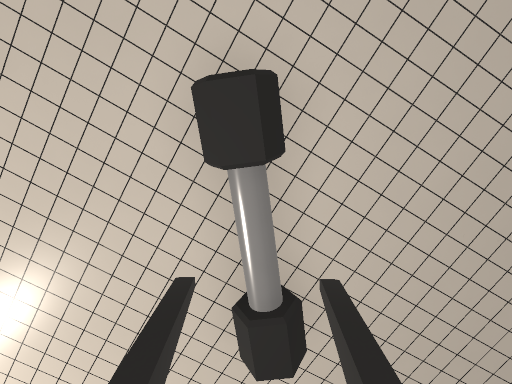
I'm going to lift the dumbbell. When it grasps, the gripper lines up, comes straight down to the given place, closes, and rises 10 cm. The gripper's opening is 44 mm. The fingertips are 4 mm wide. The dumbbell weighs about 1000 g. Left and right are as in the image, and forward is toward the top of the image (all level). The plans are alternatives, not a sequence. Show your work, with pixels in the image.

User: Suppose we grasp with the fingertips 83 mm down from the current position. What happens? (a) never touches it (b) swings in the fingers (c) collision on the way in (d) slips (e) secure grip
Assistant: Open fingertips: (222, 205) and (293, 206)
Their height above the table: 28 mm
Way in: clear.
The fingers overlap it by 6 mm from their tips.
They meet a corner or a slope.
That's too steep for friction to hold.
Answer: d

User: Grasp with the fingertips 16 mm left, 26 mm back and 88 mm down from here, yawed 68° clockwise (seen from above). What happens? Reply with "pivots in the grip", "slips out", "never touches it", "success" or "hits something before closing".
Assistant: Open fingertips: (220, 212) and (246, 269)
Their height above the table: 23 mm
Way in: a finger hits the dumbbell at (250, 281).
Answer: hits something before closing

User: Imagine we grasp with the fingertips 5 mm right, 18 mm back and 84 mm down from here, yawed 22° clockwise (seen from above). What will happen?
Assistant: Open fingertips: (233, 220) and (297, 245)
Their height above the table: 27 mm
Way in: clear.
The fingers overlap it by 7 mm from their tips.
They meet a corner or a slope.
That's too steep for friction to hold.
Answer: It slips out of the fingers as they lift.
